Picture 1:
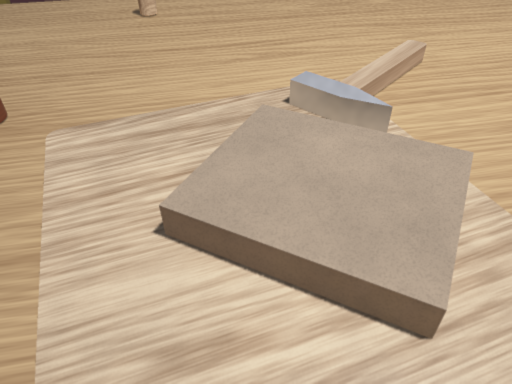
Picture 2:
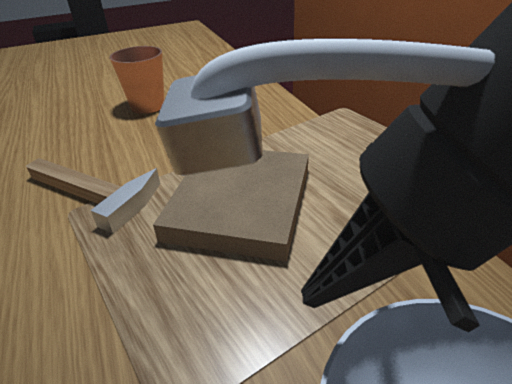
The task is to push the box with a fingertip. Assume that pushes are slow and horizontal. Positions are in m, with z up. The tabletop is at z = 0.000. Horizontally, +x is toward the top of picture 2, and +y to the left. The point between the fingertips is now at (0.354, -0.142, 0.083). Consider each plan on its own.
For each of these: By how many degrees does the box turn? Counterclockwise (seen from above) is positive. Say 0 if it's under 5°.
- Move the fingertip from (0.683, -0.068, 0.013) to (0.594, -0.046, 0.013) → 15
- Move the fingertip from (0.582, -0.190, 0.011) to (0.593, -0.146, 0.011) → 10
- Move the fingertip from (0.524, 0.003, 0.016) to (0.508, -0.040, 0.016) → 17
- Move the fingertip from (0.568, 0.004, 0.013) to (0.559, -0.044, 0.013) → 0
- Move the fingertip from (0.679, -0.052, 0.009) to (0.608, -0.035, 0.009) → 13
